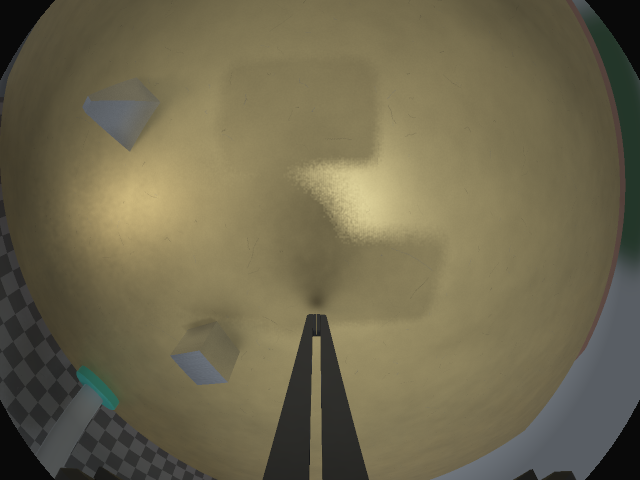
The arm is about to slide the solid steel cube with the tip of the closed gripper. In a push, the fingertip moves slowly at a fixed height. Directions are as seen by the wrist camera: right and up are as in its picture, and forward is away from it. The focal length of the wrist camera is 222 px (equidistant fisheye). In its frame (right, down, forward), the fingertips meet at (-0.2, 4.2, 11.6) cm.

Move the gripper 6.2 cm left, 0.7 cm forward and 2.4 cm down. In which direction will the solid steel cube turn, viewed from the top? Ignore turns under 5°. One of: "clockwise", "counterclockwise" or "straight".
straight

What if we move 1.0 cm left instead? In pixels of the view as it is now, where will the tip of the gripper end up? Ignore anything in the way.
(299, 316)

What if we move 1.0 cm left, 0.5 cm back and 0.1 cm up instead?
(297, 318)
